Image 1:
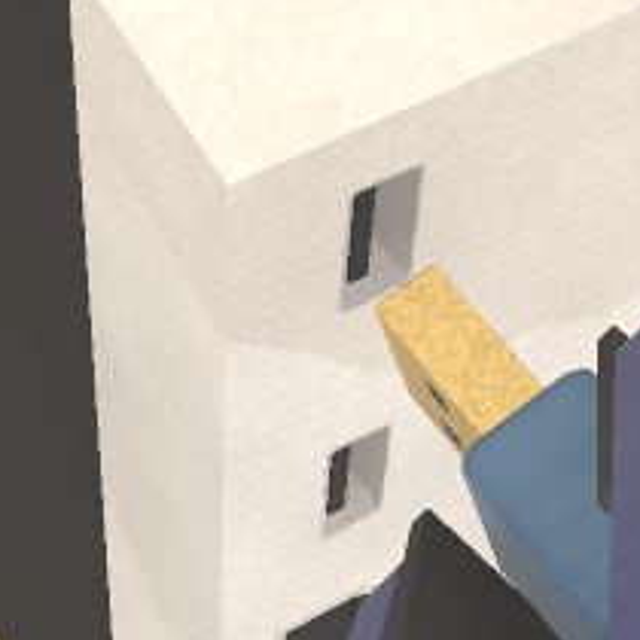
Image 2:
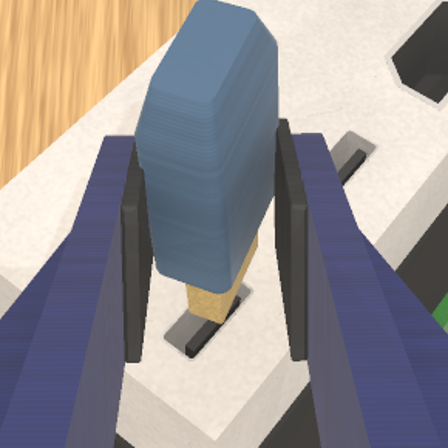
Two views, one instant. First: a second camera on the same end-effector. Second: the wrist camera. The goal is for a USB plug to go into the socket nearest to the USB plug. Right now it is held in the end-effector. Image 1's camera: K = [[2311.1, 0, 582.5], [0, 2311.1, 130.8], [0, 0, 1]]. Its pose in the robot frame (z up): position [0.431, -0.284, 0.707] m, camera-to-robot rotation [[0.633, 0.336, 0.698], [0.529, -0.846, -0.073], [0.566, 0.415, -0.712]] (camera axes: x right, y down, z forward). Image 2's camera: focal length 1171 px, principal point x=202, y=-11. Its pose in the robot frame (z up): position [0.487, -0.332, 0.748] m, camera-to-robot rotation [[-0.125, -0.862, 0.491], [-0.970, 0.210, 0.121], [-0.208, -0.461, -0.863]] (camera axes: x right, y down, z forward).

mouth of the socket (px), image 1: x=382, y=238
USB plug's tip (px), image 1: x=420, y=329
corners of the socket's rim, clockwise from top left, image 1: x=353, y=194, x=423, y=162, x=408, y=280, x=342, y=311
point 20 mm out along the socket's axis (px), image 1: x=563, y=489
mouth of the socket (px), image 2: x=208, y=313
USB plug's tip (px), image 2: x=224, y=278
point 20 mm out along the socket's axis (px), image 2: x=212, y=222
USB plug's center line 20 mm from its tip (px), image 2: x=216, y=183
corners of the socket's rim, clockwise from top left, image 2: x=222, y=269, x=252, y=290, x=192, y=360, x=161, y=337
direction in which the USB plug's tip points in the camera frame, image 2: [0.06, 0.70, 0.71]
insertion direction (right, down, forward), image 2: [-0.02, 0.71, 0.70]
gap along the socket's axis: 5.4 mm
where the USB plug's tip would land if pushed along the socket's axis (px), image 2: x=222, y=301
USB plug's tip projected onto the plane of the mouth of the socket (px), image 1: x=374, y=265

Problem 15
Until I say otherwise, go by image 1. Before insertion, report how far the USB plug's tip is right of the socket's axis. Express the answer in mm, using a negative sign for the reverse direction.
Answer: -1.3

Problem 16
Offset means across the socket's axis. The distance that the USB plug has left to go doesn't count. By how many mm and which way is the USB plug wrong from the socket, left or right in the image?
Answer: 1.3 mm left

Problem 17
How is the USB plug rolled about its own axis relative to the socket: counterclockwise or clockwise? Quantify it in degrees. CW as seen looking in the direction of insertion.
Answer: 15 degrees counterclockwise

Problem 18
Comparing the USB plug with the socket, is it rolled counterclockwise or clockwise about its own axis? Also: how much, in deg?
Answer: 15 degrees counterclockwise

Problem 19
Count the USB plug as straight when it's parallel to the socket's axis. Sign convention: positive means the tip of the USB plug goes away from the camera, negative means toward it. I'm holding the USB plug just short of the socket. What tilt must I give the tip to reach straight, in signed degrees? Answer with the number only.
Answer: -2

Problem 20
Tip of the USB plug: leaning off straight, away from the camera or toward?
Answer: Away

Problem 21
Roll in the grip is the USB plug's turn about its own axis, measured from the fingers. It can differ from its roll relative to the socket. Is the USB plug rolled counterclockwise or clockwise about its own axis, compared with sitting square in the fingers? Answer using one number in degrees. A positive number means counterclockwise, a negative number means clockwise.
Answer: -23

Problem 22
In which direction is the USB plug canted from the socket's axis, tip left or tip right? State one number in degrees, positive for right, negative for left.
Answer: -4

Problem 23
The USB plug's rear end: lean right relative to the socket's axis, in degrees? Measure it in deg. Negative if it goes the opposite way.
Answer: 4

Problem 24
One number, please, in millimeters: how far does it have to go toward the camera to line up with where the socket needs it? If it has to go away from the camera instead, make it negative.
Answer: +2.2 mm

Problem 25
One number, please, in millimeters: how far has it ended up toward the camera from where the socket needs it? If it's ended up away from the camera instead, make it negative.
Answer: -2.2 mm

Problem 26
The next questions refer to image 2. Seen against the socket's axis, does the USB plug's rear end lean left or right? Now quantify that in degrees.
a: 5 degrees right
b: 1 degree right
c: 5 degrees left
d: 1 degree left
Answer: c
